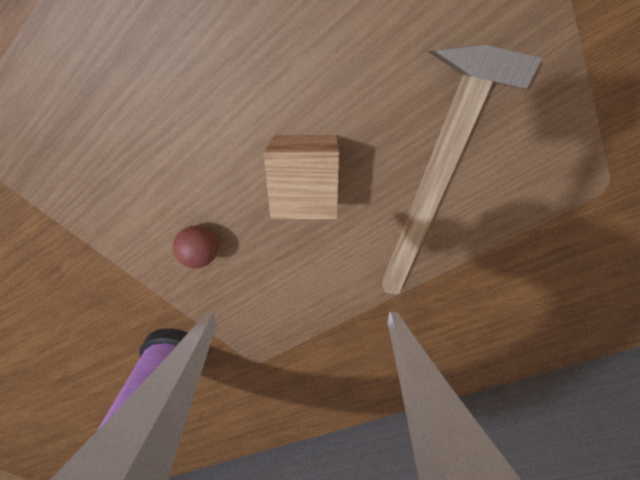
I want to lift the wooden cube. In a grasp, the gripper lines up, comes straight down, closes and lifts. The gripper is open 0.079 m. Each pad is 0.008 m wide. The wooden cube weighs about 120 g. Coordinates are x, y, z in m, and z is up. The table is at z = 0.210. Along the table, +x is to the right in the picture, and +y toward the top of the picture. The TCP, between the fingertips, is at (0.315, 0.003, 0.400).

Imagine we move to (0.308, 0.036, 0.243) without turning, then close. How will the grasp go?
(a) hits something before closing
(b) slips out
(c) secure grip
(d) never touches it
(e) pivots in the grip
c
